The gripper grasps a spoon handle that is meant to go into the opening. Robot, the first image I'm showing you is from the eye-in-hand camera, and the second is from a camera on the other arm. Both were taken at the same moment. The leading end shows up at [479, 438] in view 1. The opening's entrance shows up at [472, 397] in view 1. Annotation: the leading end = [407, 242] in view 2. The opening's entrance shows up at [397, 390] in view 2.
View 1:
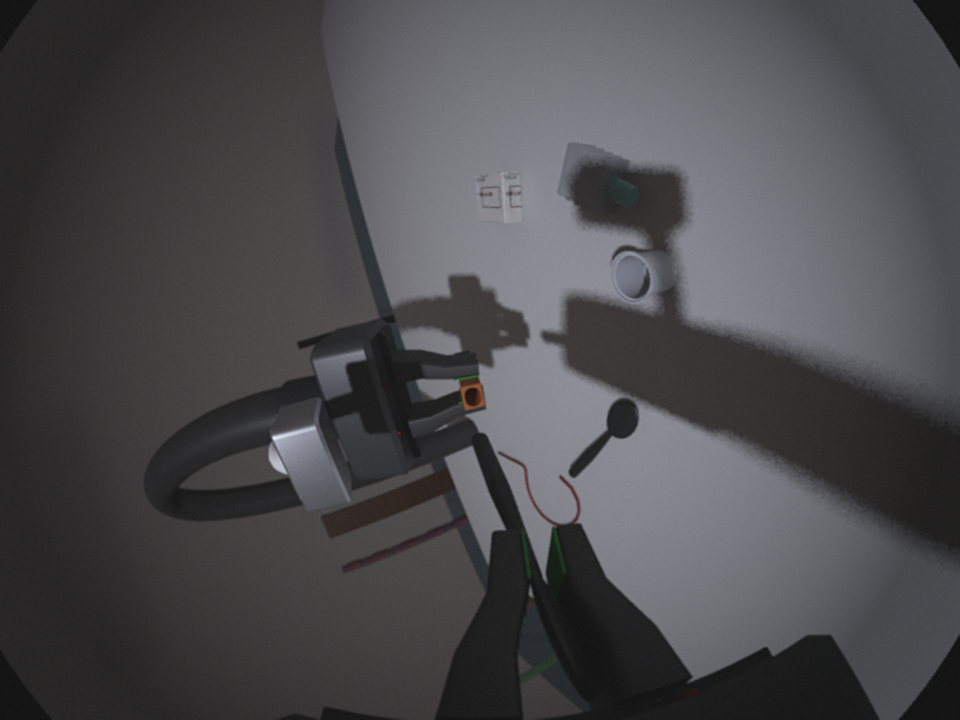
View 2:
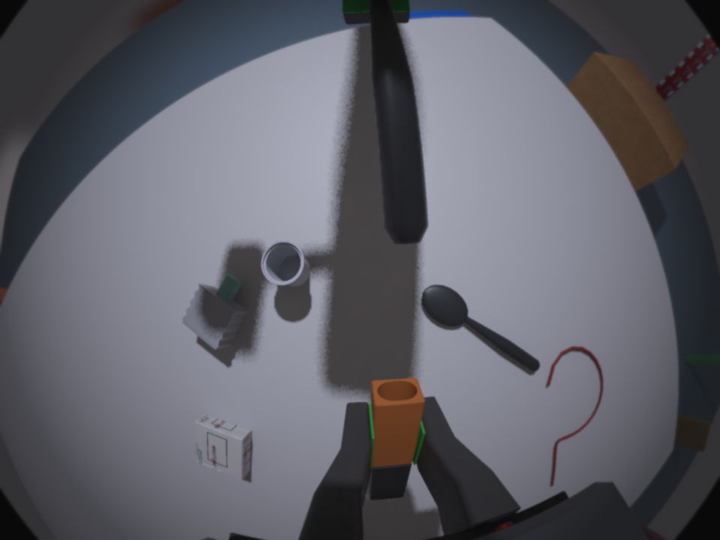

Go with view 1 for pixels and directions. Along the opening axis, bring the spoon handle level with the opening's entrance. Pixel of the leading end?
[469, 397]
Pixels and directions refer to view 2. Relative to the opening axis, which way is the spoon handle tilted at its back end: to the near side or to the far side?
Far side
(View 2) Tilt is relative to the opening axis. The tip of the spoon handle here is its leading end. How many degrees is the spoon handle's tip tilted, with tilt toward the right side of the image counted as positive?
4°
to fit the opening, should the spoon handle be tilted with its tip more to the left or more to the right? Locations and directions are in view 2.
left
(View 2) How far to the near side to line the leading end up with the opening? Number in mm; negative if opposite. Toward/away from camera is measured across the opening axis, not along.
-1.9
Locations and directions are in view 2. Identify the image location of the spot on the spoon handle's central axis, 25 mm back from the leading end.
[400, 146]
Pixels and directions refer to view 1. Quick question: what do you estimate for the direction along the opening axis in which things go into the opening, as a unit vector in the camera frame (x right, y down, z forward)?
[-0.11, -0.30, 0.95]
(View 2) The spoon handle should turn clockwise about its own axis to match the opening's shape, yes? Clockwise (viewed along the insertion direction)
Yes
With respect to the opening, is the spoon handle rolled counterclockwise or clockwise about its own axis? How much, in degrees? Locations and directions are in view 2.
11 degrees counterclockwise
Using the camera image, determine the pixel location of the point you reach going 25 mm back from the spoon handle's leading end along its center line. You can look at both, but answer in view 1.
[489, 465]
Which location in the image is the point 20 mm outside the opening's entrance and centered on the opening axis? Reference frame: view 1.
[476, 411]
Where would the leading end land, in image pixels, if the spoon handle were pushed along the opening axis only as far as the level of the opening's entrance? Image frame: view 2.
[398, 394]
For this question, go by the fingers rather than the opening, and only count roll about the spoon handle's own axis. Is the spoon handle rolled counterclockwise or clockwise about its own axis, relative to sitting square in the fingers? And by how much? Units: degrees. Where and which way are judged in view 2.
20 degrees counterclockwise
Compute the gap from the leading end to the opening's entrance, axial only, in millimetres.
48.3
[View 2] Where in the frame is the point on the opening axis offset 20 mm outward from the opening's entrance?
[401, 338]
